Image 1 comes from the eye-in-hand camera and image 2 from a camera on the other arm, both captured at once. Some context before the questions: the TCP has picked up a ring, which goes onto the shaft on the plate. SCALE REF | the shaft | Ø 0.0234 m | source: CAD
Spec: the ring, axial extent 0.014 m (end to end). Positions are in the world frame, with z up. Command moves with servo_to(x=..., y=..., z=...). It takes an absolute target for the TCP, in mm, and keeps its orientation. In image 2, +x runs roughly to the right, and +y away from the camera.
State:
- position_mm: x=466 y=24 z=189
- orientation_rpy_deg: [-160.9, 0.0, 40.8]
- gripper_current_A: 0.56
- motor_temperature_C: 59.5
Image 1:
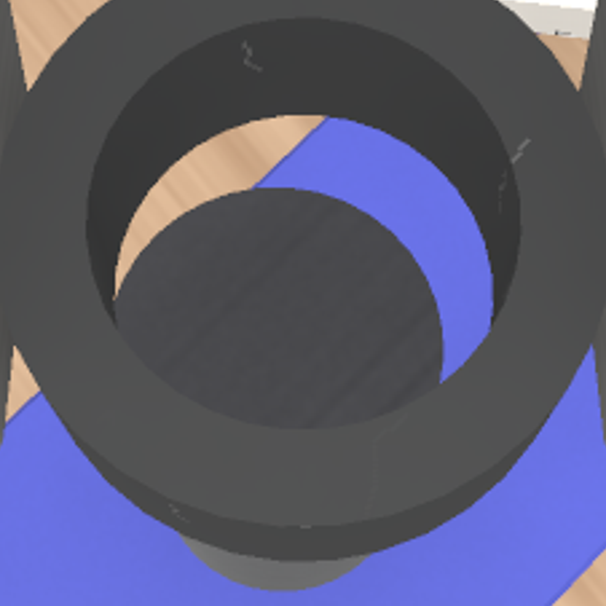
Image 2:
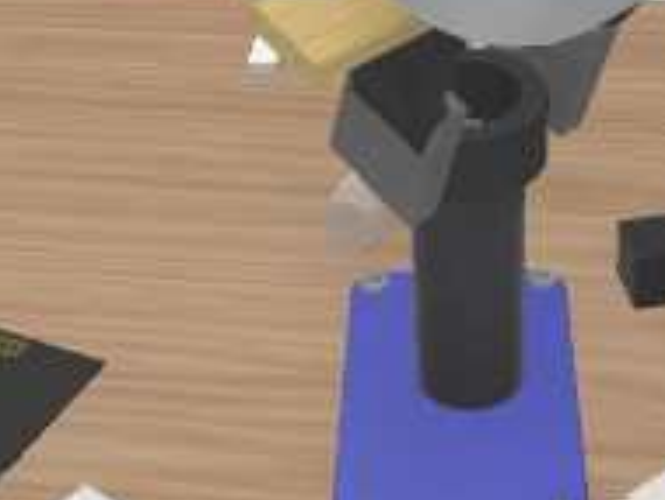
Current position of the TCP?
x=466 y=24 z=189

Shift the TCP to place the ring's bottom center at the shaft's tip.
servo_to(x=467, y=26, z=178)
